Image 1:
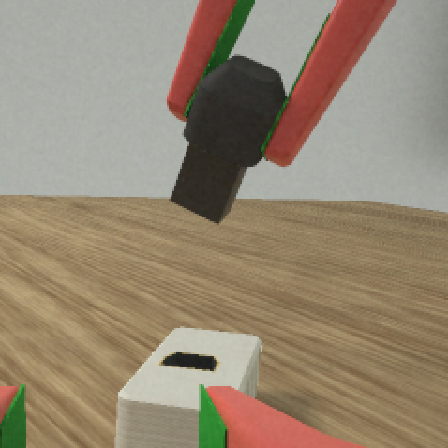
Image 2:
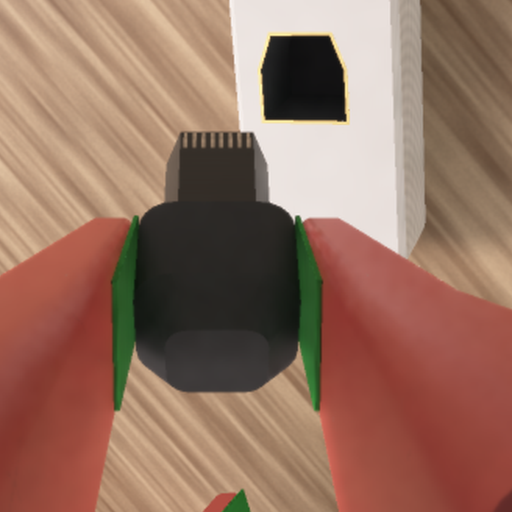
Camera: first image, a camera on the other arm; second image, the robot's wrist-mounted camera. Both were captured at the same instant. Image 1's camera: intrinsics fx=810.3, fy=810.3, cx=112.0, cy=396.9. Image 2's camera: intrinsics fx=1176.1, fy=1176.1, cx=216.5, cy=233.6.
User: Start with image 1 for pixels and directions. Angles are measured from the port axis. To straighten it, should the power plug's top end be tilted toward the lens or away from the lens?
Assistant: Away from the lens, 23 degrees.
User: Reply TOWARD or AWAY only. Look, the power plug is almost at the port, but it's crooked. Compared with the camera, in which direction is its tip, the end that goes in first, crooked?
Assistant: AWAY
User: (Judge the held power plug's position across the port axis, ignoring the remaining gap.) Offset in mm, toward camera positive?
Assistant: 2.0 mm
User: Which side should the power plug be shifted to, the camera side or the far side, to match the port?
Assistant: The far side, 2.0 mm.
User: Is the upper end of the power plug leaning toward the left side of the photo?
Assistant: No
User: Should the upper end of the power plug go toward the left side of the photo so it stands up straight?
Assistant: Yes
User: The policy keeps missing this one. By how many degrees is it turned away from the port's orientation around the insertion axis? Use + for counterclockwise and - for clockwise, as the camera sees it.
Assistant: -8°
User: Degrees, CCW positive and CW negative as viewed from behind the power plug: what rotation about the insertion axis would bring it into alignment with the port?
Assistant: 8°
